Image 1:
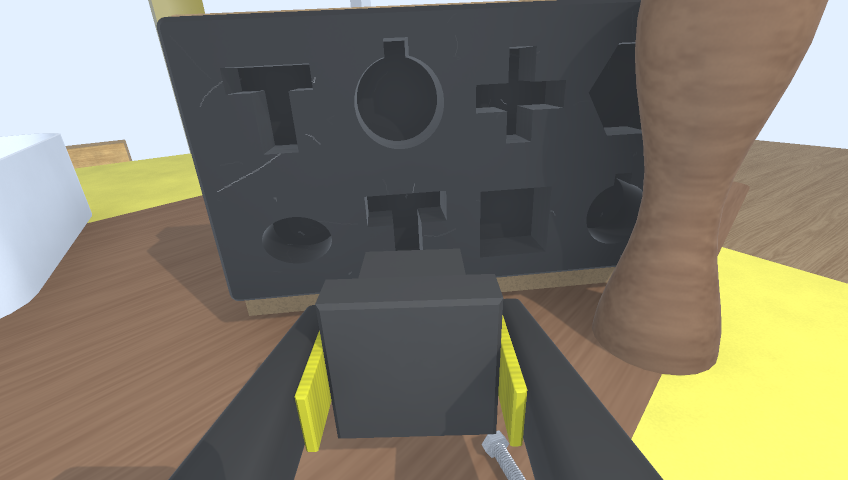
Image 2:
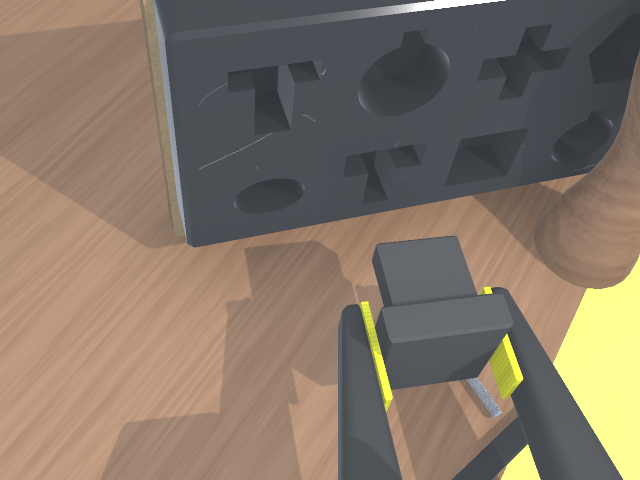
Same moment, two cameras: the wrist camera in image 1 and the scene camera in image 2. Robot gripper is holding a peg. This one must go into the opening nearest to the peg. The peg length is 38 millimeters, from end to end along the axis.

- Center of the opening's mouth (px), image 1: (408, 231)
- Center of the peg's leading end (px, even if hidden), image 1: (414, 288)
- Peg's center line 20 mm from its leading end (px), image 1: (414, 328)
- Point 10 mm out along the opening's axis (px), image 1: (410, 242)
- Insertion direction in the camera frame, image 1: [-0.10, -0.39, 0.92]
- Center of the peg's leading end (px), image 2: (407, 260)
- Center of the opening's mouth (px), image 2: (381, 176)
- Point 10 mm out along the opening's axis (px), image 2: (390, 198)
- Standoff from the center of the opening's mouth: 32.4 mm
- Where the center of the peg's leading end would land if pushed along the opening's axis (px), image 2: (377, 187)
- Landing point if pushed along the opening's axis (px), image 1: (407, 246)

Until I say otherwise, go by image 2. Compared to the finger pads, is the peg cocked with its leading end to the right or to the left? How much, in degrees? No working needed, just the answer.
0°

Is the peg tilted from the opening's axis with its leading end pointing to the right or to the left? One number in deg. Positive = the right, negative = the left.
5

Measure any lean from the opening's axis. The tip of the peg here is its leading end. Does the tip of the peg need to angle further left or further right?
Further left

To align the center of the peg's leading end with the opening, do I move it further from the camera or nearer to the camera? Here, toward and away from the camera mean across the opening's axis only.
Nearer

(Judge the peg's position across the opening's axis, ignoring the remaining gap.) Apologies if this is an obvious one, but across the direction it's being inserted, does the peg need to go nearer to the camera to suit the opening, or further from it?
nearer

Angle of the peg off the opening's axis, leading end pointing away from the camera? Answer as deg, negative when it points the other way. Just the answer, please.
2

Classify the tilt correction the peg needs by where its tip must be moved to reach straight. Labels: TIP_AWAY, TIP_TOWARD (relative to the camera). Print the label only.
TIP_TOWARD
